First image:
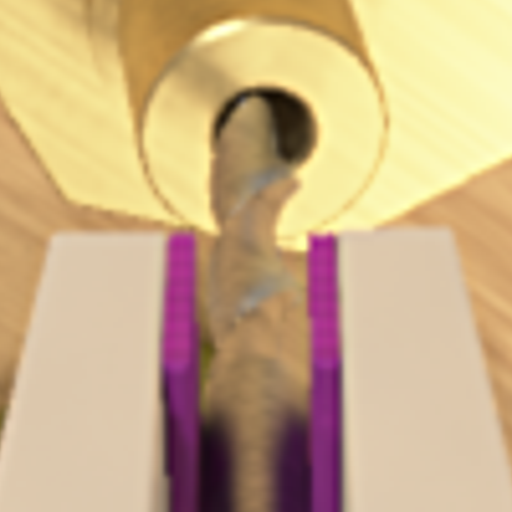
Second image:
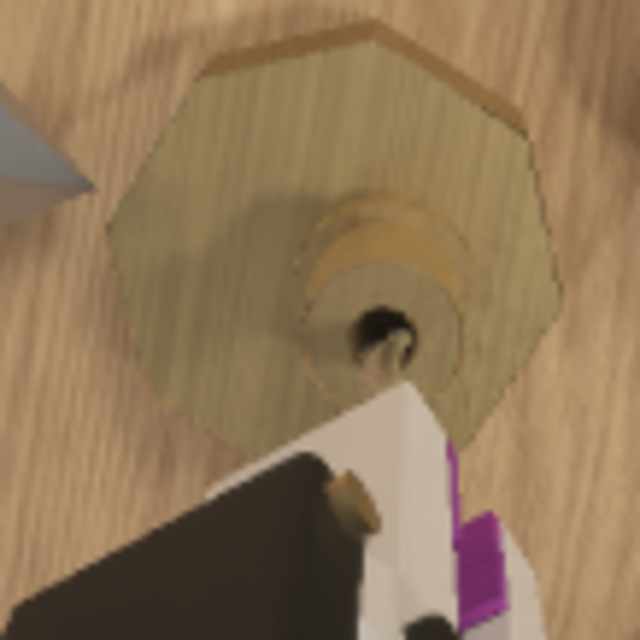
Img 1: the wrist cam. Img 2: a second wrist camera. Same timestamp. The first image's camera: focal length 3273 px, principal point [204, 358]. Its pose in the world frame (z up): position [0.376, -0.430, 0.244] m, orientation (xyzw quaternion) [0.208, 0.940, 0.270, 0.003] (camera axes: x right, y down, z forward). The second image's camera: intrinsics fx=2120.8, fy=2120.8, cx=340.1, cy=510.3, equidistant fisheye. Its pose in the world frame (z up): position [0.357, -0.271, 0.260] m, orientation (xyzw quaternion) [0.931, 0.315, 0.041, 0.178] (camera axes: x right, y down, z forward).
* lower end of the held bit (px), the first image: [255, 137]
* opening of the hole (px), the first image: [264, 135]
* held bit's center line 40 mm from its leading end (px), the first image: [255, 418]
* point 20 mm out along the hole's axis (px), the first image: [302, 275]
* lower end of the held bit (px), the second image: [385, 347]
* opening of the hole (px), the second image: [383, 340]
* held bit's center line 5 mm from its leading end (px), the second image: [385, 366]
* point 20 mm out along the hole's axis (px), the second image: [379, 398]
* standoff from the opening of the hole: 0 mm
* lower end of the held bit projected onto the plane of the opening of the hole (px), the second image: [385, 346]
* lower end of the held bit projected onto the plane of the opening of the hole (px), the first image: [254, 134]
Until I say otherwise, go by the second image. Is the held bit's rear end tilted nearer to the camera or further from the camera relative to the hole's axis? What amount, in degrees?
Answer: further, 7.2°
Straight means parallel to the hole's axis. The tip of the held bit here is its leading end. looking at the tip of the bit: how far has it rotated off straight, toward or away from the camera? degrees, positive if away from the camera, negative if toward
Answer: -7.2°
